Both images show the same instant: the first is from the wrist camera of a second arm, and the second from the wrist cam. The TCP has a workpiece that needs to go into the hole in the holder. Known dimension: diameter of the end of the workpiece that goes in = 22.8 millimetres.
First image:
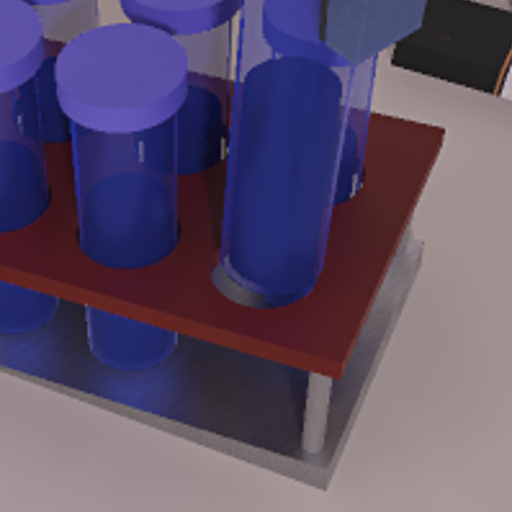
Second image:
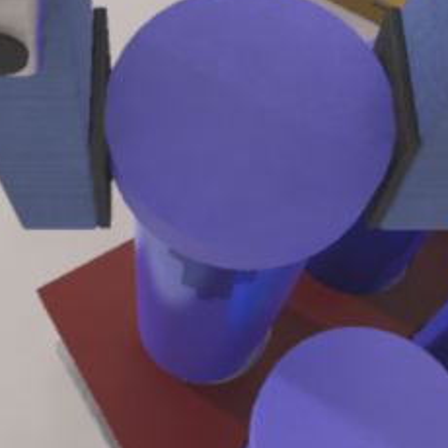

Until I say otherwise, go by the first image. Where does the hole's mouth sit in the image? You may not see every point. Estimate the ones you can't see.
(264, 268)
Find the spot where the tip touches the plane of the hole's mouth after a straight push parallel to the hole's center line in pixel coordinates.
(270, 268)
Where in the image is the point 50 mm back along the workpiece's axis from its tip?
(293, 79)
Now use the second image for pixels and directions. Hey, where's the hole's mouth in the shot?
(205, 317)
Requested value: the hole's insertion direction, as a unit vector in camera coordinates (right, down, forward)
[0.00, 0.42, 0.91]
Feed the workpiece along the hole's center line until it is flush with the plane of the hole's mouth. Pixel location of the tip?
(200, 323)
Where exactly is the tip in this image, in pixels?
(201, 320)
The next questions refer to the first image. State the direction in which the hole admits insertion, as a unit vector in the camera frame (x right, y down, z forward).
[0.10, 0.61, 0.79]
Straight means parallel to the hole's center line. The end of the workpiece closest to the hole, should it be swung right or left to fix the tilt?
It should be swung right.
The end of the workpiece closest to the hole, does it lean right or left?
It leans left.
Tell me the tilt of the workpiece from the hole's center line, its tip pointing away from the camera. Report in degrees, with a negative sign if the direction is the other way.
-2
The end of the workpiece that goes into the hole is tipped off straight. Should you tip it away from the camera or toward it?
away
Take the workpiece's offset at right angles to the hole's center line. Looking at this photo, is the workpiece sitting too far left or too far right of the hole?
It's sitting too far right.
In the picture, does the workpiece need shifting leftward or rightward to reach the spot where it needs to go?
It needs shifting leftward.
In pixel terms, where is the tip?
(271, 261)
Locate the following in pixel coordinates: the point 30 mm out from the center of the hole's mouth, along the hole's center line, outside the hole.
(270, 169)
